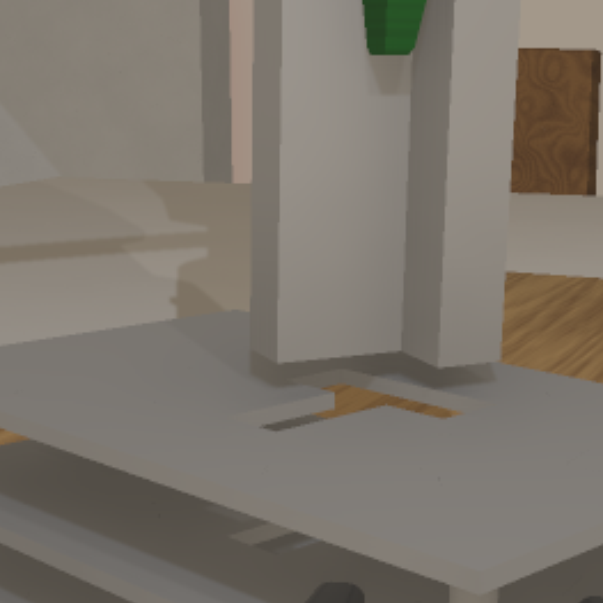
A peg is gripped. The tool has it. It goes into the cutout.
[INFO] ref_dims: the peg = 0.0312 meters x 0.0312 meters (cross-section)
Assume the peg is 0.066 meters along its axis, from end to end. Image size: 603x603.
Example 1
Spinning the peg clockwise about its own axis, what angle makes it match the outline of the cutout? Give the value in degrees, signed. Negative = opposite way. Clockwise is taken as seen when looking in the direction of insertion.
-16
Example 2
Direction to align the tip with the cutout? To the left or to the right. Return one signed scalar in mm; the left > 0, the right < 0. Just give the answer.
2.9
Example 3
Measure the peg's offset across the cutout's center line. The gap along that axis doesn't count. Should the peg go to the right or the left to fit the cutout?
It should go to the left.
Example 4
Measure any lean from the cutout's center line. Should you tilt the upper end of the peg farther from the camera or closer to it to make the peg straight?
farther
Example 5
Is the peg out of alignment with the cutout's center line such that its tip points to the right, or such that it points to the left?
Left
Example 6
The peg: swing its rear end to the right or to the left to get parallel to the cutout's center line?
Left
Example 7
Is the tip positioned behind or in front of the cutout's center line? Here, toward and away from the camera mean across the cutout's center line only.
Behind
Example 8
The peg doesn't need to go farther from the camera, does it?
No, it doesn't.
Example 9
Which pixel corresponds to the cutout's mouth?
(337, 403)
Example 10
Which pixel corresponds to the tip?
(358, 346)
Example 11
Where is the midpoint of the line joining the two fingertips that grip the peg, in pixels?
(363, 54)
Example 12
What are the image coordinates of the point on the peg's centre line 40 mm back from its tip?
(366, 77)
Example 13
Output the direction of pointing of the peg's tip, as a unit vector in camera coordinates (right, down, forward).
[-0.05, 0.97, 0.25]
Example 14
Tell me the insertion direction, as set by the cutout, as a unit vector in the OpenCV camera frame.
[-0.02, 0.98, 0.22]
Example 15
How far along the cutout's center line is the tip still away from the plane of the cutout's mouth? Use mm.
4.8 mm
